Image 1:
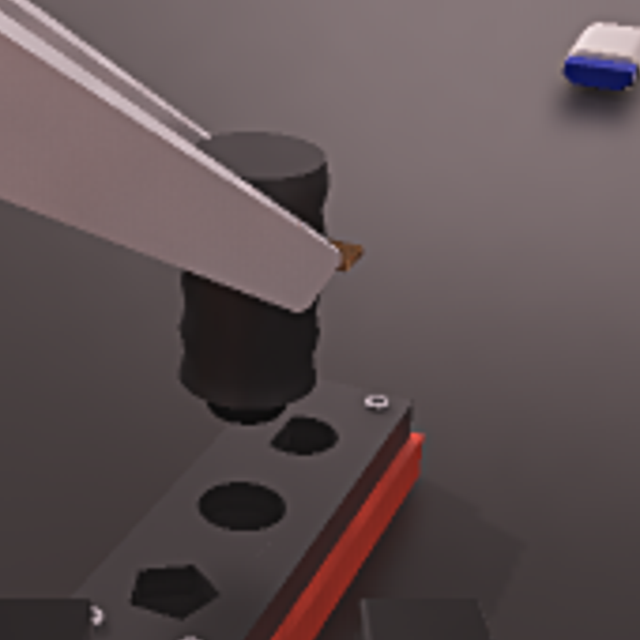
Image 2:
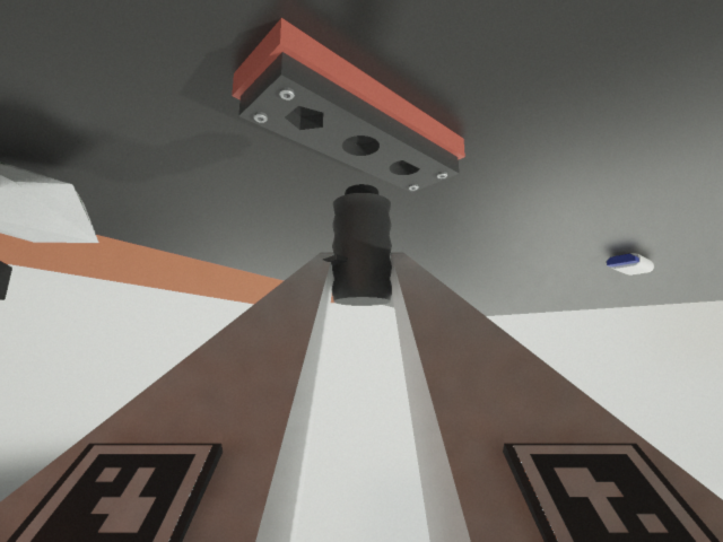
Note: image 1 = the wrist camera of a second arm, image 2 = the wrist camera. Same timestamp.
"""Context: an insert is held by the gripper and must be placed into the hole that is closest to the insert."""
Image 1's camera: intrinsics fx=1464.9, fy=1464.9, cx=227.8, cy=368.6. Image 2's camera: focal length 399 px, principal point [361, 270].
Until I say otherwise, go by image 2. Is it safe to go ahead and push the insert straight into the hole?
Yes. It's lined up and straight, so guide it straight in.
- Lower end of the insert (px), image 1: [246, 405]
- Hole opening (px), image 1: [242, 506]
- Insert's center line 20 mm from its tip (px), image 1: [251, 294]
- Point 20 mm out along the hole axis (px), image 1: [246, 403]
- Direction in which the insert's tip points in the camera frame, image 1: [-0.03, 0.88, 0.47]
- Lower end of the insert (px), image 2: [361, 191]
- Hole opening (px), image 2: [360, 146]
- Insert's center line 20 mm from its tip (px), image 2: [361, 240]
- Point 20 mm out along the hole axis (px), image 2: [360, 192]
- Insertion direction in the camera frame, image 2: [0.00, -0.97, 0.23]
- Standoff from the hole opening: 19 mm
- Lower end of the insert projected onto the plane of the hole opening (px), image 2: [361, 146]
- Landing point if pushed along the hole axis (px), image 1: [242, 504]
